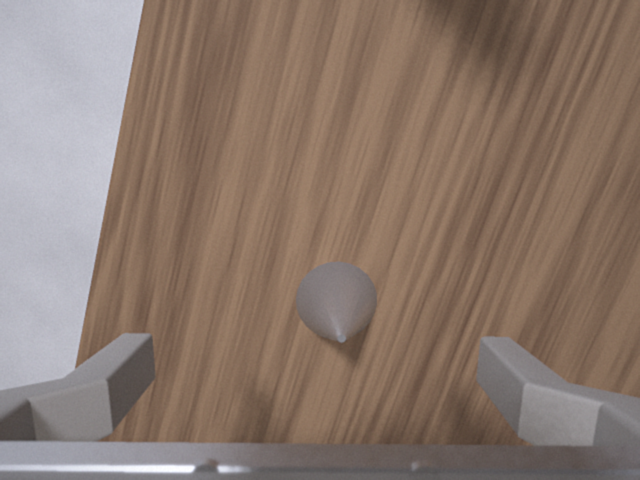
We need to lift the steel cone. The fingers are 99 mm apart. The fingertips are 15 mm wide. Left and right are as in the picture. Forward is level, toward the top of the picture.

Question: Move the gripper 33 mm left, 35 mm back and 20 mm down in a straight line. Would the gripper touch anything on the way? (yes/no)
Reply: no
